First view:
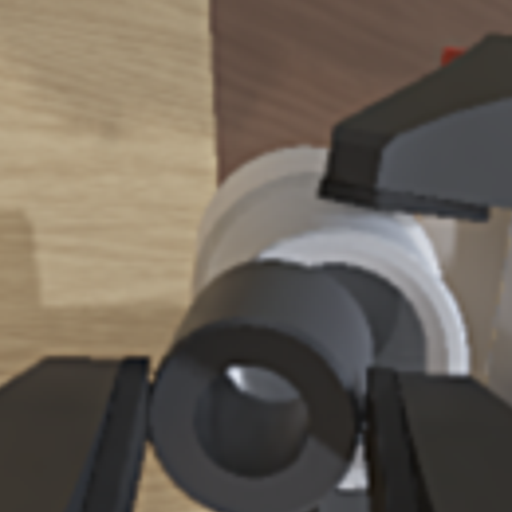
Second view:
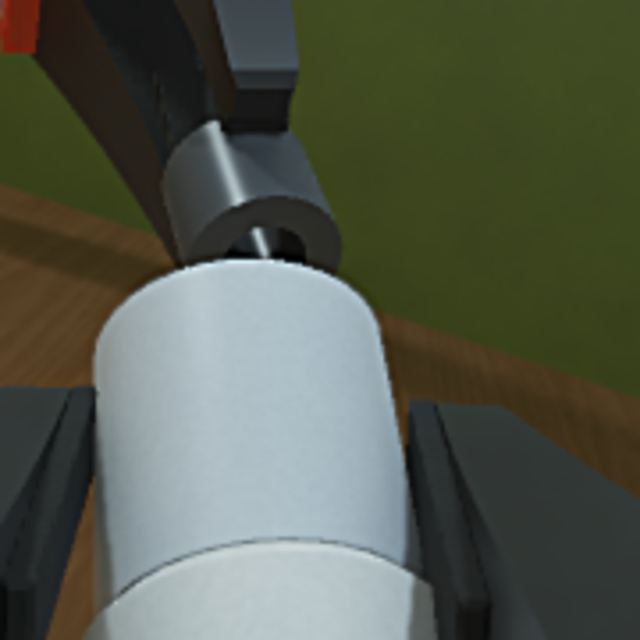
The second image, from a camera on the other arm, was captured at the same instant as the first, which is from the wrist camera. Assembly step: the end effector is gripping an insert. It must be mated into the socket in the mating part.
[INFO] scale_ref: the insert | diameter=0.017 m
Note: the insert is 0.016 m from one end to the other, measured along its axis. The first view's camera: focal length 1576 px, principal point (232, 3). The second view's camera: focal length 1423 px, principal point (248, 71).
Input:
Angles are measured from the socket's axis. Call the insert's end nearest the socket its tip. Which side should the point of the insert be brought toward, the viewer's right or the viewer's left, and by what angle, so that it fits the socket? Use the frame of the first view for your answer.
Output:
The viewer's left, 9°
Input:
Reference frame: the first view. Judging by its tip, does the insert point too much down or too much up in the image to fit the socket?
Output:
up
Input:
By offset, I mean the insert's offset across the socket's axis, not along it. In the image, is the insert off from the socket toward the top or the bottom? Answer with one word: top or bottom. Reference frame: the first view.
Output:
top
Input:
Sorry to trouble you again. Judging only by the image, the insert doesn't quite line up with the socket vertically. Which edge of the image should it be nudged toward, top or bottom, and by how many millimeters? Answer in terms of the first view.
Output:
Bottom, 5.7 mm
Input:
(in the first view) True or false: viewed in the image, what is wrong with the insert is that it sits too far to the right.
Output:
False
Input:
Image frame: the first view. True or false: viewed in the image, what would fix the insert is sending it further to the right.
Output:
True
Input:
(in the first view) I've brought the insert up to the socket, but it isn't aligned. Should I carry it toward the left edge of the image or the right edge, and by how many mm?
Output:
The right edge, 6.5 mm
